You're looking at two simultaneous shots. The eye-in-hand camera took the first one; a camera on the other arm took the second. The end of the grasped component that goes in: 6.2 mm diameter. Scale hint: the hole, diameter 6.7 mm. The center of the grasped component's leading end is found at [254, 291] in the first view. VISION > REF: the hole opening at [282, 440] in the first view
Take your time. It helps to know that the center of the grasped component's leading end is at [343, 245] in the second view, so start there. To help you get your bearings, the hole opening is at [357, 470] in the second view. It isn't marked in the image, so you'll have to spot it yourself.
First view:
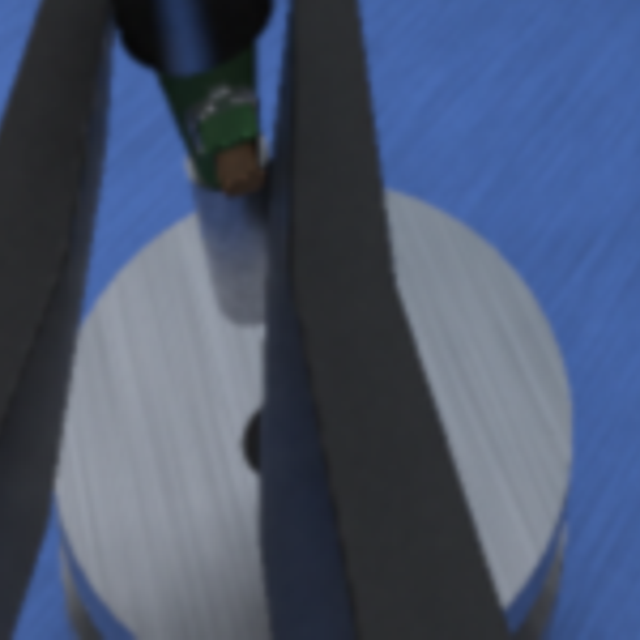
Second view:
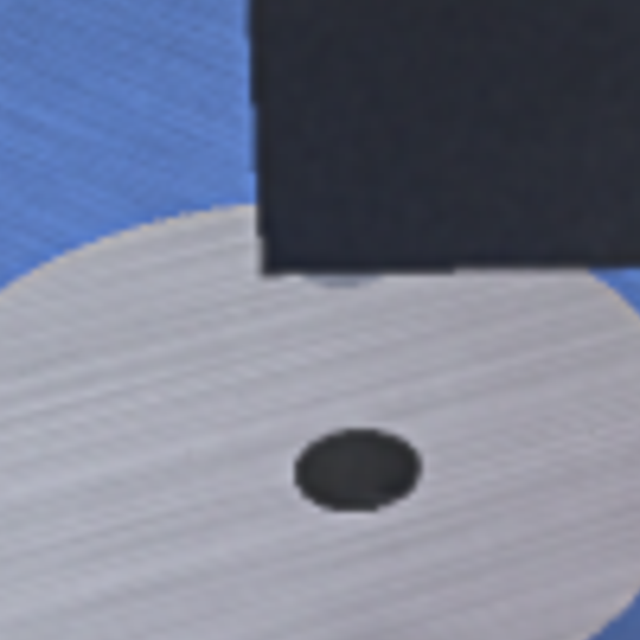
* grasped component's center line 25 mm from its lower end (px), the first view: [203, 42]
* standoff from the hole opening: 16.2 mm
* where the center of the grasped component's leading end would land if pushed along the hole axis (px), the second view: [352, 496]
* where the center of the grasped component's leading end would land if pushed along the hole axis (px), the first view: [257, 436]
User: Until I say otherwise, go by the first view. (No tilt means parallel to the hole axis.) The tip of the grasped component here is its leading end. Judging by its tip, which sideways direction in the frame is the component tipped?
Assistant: Right
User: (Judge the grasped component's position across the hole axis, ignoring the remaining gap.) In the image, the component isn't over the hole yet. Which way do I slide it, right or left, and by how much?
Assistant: Right, 2.0 mm
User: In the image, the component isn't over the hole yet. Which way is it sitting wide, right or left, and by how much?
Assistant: Left, 2.0 mm
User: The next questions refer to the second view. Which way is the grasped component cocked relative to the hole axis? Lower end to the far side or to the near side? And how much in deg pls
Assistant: far side, 8°
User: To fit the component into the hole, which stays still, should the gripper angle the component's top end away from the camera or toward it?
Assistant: Angle the top end 8 degrees away from the camera.
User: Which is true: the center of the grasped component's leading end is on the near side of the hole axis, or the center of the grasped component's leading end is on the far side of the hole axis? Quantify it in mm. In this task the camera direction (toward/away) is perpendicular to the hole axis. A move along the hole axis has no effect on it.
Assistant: near side, 2.1 mm
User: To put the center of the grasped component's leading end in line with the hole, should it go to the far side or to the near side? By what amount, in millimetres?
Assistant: far side, 2.1 mm
